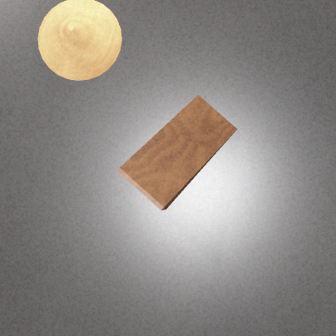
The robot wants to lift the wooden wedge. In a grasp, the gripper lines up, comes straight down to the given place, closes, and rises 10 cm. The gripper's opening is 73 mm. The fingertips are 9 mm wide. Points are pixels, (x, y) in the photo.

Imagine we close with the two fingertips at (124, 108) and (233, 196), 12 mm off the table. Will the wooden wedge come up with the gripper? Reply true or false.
true
